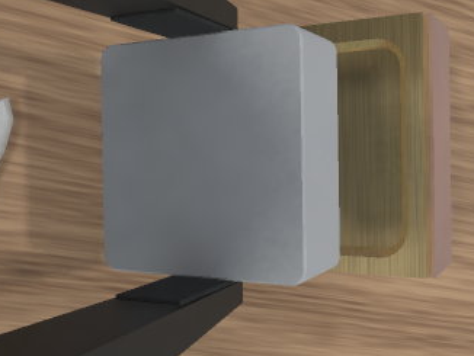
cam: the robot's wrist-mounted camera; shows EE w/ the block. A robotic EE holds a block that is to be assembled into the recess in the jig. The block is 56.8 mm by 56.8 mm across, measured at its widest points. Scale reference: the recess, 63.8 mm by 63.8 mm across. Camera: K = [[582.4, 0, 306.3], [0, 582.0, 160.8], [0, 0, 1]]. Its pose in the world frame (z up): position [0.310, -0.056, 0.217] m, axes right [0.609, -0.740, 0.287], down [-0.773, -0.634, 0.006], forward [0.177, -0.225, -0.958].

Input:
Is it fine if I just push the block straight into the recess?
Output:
Yes. It's lined up and straight, so push it straight in.
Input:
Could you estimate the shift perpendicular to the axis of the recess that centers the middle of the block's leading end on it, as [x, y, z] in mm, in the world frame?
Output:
[1.4, 0.7, 0.3]
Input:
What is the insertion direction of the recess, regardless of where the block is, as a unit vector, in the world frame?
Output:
[0.43, -0.50, -0.75]
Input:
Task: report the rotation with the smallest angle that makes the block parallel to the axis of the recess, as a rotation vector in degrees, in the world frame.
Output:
[0, 0, 0]
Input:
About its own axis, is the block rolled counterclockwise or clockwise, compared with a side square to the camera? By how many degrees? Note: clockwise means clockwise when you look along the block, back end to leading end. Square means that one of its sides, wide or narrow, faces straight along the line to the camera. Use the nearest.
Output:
0°
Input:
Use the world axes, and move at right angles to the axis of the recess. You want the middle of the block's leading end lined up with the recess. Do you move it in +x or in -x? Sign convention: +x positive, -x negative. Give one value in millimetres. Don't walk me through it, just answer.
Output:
+1
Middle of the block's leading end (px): [239, 155]
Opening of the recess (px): [304, 150]
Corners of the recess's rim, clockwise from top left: [220, 60], [398, 43], [401, 252], [223, 242]
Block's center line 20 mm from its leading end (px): [194, 156]
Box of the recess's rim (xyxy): [220, 43, 401, 252]
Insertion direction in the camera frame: [0.42, -0.02, 0.91]
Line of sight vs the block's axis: 31°
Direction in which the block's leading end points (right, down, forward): [0.42, -0.02, 0.91]
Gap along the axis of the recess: 40 mm
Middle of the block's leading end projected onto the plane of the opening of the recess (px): [303, 154]
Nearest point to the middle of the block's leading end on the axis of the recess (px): [240, 149]
